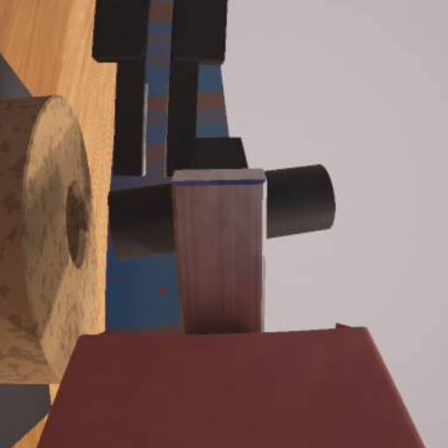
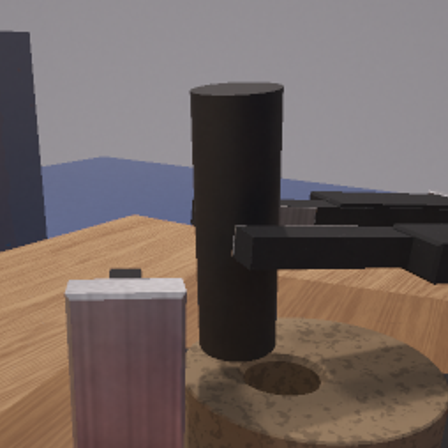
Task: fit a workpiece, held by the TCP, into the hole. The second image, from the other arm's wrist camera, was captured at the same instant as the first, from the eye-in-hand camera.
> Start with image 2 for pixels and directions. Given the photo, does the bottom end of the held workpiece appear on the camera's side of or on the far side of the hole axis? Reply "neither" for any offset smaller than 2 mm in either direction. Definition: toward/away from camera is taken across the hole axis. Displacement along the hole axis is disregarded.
neither
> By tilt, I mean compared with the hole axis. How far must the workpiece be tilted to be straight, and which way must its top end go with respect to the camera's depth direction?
5 degrees, top end away from the camera
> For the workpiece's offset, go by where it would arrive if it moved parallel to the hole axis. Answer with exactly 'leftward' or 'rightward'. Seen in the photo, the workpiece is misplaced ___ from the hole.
leftward
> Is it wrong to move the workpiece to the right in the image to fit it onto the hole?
No
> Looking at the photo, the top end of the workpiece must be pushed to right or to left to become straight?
right
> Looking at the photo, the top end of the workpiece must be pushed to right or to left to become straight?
right
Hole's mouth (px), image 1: [76, 223]
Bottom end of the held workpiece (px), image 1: [113, 225]
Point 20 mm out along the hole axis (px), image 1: [135, 221]
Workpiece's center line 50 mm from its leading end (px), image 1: [248, 207]
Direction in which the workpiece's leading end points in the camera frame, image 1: [-0.97, 0.13, -0.20]
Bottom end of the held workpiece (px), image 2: [237, 341]
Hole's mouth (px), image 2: [282, 373]
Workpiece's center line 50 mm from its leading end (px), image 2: [236, 195]
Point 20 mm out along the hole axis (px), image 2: [286, 318]
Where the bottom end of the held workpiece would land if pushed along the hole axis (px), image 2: [236, 369]
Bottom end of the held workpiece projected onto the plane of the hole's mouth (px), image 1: [86, 227]
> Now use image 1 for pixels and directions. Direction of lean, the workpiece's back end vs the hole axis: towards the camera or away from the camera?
Away
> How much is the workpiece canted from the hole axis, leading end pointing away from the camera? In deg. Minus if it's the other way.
-2
